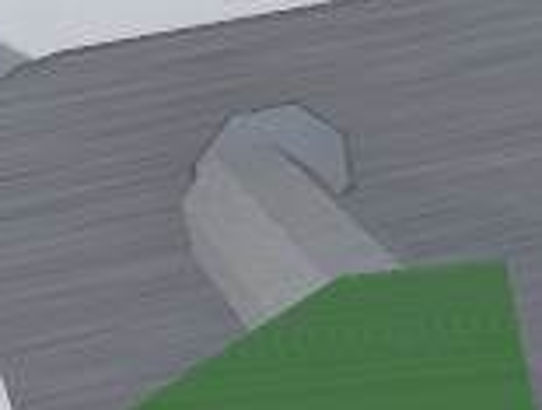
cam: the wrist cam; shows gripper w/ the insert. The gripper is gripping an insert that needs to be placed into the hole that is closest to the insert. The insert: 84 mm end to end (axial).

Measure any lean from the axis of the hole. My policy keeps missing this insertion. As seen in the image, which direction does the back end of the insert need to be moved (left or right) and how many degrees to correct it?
Left, 8 degrees
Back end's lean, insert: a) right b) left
a
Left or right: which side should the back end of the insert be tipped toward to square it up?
Left
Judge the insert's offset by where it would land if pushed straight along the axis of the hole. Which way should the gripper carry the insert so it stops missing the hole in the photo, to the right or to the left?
It should carry it to the right.
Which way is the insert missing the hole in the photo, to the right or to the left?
It's missing it to the left.
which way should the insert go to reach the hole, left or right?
right
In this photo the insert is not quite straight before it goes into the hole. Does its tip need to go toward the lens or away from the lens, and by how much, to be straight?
Toward the lens, 8°
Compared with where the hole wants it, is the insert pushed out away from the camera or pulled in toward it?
Pulled in
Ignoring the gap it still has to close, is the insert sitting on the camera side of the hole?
Yes
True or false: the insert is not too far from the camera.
True
